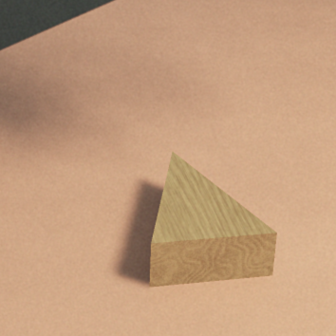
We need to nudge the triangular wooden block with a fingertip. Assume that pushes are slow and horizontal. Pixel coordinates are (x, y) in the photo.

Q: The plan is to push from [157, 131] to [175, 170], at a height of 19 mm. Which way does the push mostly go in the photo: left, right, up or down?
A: down

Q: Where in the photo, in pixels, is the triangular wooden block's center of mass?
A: [197, 226]

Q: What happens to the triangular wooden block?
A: It slides along with almost no turn.
